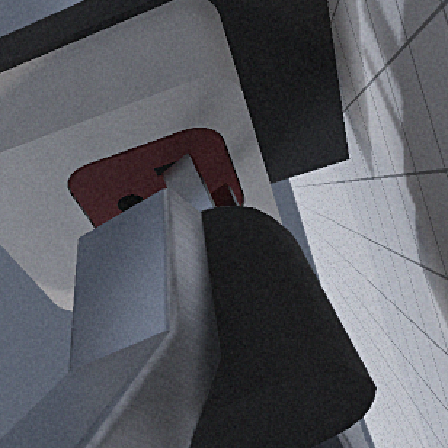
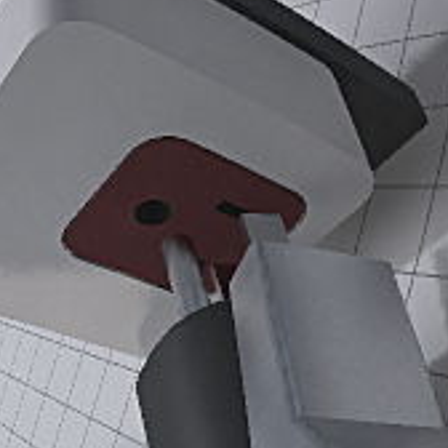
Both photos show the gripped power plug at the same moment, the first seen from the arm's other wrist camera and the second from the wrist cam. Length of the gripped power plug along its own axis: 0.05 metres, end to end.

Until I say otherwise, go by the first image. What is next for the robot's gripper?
Swing the gripped power plug's back end 9° to the left, pivoting on its tip. Twist it 20° clockwise, as seen from its back end. Move the gripped power plug 3 mm to the left and 2 mm further from the camera. Then push it straight in.
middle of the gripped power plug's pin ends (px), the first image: (175, 194)
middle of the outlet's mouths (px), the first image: (158, 194)
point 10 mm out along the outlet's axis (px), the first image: (164, 233)
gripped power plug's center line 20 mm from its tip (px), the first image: (207, 273)
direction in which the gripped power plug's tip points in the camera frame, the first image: [-0.19, -0.76, 0.62]
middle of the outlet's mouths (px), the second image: (184, 226)
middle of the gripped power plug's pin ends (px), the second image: (212, 241)
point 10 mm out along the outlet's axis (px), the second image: (193, 278)
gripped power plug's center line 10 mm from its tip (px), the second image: (229, 297)
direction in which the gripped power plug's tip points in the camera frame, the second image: [-0.17, -0.87, 0.47]
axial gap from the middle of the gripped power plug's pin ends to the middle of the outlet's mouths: 3 mm
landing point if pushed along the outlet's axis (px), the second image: (209, 227)
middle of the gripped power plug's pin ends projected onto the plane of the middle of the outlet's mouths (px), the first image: (173, 184)
